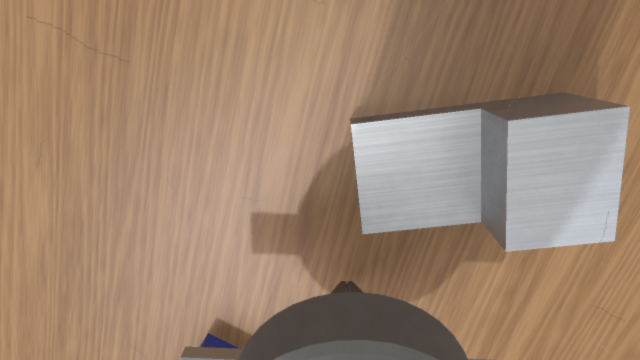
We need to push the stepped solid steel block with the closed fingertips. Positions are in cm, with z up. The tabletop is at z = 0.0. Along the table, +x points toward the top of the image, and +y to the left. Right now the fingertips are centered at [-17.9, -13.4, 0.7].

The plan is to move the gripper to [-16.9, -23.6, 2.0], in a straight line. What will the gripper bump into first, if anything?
Nothing
